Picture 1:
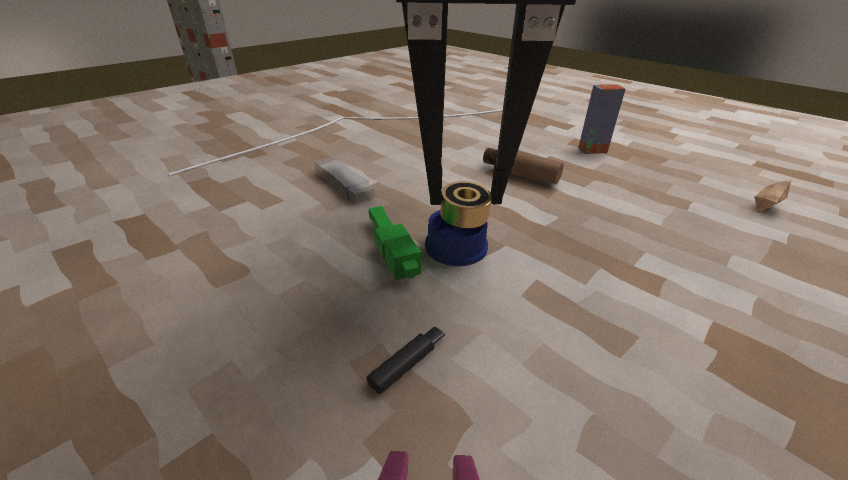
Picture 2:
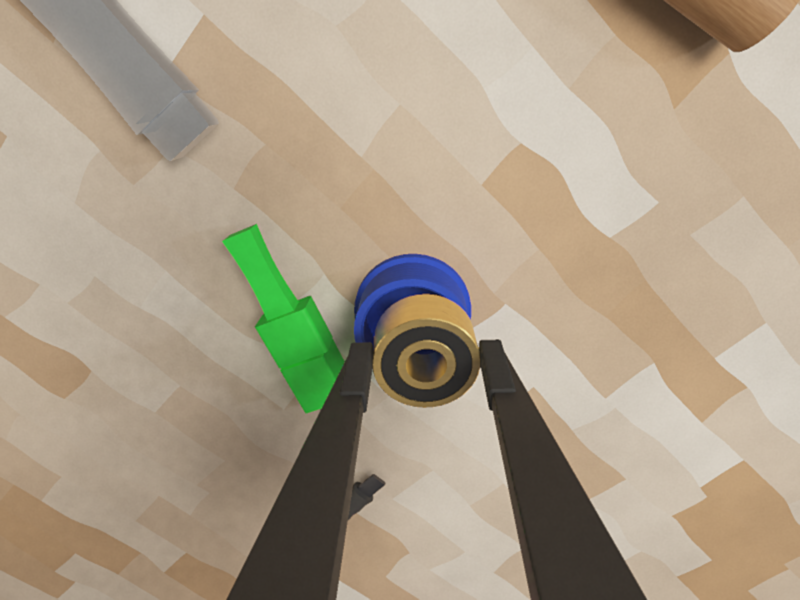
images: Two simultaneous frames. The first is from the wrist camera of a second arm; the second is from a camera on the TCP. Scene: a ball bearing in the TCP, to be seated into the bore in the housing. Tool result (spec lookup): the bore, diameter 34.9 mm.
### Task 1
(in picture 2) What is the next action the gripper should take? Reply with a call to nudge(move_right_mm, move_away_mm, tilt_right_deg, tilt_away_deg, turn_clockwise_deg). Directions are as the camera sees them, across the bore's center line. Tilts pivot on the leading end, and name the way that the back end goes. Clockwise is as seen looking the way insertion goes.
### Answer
nudge(-4.3, 1.3, -2, -4, 0)
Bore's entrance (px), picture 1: x=457, y=222
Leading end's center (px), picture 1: x=464, y=213
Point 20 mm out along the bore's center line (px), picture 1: x=459, y=197
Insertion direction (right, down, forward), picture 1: [-0.02, 0.81, 0.59]
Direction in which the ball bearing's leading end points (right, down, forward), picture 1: [-0.05, 0.77, 0.63]
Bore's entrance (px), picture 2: x=412, y=333
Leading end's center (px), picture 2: x=424, y=338
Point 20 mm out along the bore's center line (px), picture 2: x=411, y=362
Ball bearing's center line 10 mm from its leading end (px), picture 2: x=425, y=355
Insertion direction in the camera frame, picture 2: [0.03, -0.41, 0.91]
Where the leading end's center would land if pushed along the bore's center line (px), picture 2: x=424, y=330
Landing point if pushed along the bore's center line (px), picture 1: x=463, y=221
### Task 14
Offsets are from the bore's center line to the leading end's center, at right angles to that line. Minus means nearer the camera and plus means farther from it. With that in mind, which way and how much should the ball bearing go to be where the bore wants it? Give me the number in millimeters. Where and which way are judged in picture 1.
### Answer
-2 mm
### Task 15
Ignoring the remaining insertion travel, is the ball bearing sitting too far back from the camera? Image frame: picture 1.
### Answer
Yes.
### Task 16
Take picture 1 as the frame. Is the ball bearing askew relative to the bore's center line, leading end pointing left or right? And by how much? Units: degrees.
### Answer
2° left
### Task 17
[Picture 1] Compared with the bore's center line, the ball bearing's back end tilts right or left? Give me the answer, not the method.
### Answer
Right
